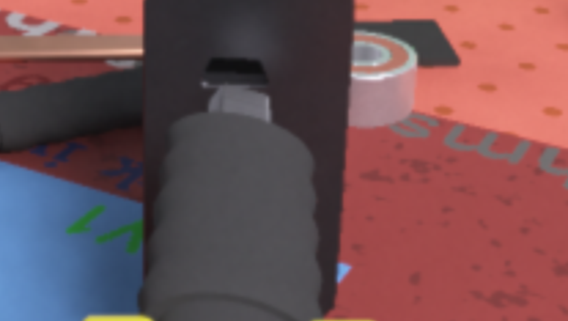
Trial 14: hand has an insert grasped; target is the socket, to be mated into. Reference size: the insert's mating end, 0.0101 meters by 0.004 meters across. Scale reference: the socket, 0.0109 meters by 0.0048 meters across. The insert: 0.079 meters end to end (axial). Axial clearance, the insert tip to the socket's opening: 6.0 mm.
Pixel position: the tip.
x=242, y=99

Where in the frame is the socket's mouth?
x=234, y=72

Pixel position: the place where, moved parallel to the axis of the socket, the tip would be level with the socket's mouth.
x=243, y=83

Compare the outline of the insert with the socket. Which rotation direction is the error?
Clockwise

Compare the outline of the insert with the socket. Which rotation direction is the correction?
Counterclockwise

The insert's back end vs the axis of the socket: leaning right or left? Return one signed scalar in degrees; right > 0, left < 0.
1

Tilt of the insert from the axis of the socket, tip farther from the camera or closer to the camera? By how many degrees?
farther, 1 degree

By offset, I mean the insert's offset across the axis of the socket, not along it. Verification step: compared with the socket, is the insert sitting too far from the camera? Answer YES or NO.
YES

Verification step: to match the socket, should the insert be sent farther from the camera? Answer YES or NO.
NO
